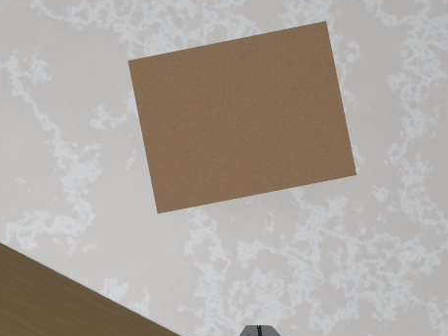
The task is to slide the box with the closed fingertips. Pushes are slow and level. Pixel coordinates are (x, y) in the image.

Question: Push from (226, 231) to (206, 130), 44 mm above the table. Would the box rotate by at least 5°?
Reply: Yes
